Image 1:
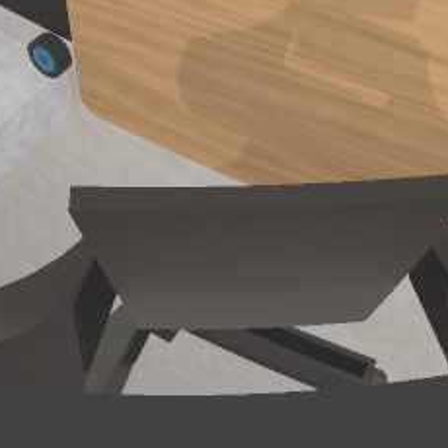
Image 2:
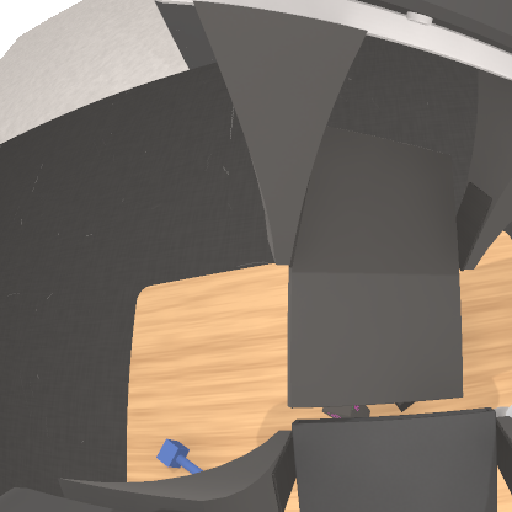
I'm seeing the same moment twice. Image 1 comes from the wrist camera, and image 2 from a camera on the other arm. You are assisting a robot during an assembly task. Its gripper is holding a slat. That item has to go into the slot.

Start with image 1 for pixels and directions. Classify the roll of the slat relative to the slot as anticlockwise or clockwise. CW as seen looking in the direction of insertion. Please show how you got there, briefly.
Across its tip, its midline runs from [139, 322] to [363, 314]
Matched to the slot, that would run from [153, 274] to [356, 364]
So it's rolled about 28° anticlockwise
Final answer: anticlockwise
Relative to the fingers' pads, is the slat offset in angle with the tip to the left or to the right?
left
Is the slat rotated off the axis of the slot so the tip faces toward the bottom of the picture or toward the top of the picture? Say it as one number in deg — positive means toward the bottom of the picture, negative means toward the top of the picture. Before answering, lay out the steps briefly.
Tip at [252, 321]
50 mm back along its center line: [263, 262]
If it were straight, that would be at [244, 267]
The difference has a component of 5.0 px toward the top of the picture
At about 5.65 px/mm, that's 5.0 / 5.65 = 0.9 mm
Its back end leans asin(0.9 / 50) = 1° that way, so its tip points toward the bottom of the picture
Final answer: 1
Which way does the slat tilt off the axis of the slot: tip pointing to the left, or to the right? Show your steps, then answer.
Tip at [252, 321]
50 mm back along its center line: [263, 262]
If it were straight, that would be at [244, 267]
The difference has a component of 19.3 px to the right
At about 6.04 px/mm, that's 19.3 / 6.04 = 3.2 mm
Its back end leans asin(3.2 / 50) = 4° that way, so its tip points to the left
Final answer: left
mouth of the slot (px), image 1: [263, 329]
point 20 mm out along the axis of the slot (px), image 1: [262, 313]
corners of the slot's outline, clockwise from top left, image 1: [169, 277], [369, 363], [362, 378], [161, 291]
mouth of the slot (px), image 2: [393, 417]
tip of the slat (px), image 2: [382, 403]
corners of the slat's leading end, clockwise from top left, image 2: [287, 406], [456, 396], [463, 397], [291, 408]
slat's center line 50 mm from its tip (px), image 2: [380, 228]
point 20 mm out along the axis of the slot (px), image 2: [389, 346]
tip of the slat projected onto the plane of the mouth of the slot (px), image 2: [383, 418]
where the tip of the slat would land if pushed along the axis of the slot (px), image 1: [253, 324]
